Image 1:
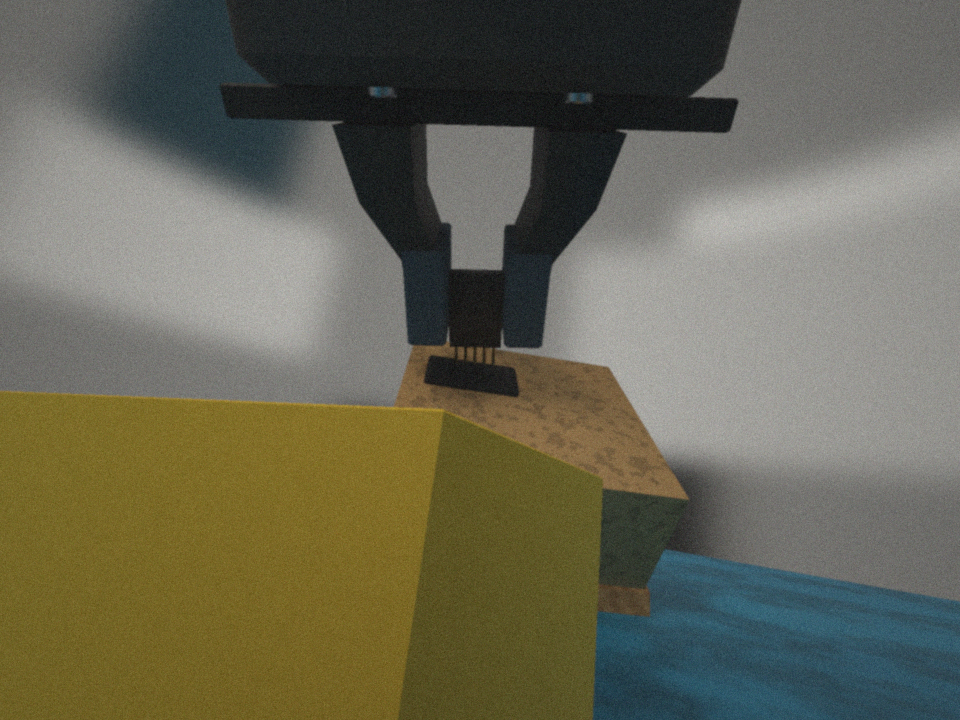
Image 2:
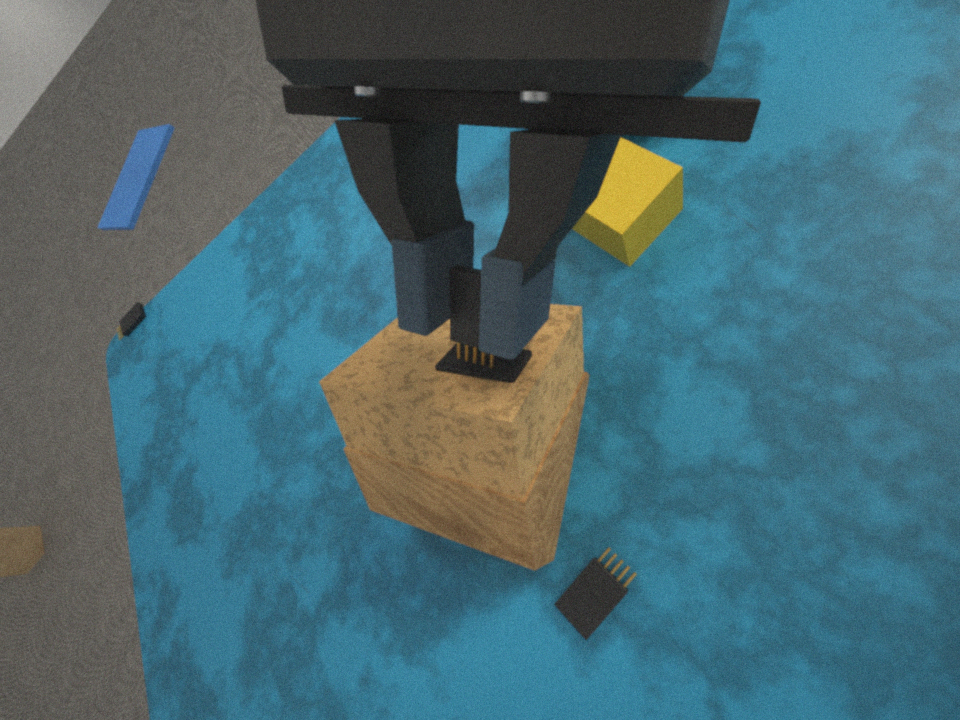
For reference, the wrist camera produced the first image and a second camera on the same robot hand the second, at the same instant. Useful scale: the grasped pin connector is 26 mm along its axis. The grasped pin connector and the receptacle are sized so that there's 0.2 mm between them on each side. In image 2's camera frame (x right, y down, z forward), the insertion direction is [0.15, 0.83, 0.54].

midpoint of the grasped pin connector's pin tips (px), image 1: (474, 362)
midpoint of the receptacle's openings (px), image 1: (472, 372)
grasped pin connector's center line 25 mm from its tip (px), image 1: (476, 276)
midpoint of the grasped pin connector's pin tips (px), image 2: (474, 362)
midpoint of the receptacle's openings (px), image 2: (483, 357)
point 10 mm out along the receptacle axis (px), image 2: (477, 327)
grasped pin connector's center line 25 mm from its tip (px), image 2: (476, 276)
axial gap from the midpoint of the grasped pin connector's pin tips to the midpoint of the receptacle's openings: 1.0 mm
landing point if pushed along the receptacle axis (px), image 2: (475, 365)
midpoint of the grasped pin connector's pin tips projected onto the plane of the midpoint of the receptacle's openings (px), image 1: (474, 366)
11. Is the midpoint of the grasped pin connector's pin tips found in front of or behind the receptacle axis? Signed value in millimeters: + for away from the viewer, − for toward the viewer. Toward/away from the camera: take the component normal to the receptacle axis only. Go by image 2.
-3.2
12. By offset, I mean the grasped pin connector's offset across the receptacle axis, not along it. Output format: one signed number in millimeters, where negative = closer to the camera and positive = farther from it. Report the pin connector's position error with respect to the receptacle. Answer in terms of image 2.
-3.2
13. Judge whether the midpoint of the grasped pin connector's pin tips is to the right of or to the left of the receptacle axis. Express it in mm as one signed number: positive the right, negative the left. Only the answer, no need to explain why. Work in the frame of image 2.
-2.5
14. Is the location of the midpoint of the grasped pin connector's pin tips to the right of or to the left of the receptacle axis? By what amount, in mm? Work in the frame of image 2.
left, 2.5 mm
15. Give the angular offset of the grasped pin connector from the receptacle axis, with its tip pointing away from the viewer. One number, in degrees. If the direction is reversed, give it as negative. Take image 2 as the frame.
-0.3
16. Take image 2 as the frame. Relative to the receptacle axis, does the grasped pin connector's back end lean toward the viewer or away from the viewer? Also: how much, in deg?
away, 0.3 deg
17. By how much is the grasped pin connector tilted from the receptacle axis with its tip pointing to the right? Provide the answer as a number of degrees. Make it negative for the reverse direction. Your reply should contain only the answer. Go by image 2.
-10.2
